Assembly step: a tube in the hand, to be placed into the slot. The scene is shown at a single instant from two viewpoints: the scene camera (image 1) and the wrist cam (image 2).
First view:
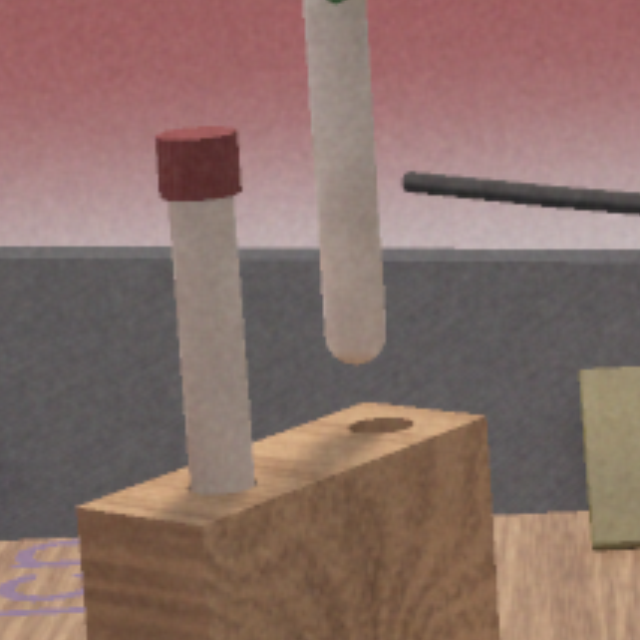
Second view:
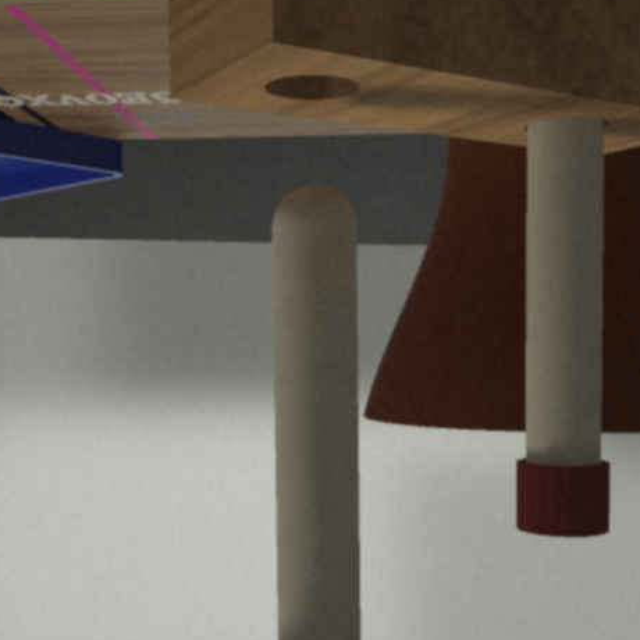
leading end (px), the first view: (357, 362)
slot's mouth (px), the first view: (381, 425)
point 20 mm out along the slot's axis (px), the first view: (372, 290)
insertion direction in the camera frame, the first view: [0.06, 0.98, 0.17]
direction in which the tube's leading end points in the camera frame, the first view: [0.06, 0.98, 0.18]
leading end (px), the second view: (313, 186)
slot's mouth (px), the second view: (312, 87)
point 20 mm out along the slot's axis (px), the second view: (313, 285)
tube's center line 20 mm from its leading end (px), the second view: (316, 377)
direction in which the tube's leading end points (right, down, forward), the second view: [-0.01, -1.00, -0.05]
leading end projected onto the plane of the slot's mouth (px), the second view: (313, 95)
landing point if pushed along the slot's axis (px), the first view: (361, 426)
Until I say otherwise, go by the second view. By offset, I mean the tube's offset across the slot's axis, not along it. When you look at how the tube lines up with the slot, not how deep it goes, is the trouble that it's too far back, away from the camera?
Yes
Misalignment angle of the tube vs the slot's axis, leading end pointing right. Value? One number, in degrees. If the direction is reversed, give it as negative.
0
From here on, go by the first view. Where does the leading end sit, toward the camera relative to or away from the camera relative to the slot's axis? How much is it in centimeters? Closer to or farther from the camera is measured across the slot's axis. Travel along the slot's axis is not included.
0.0 cm
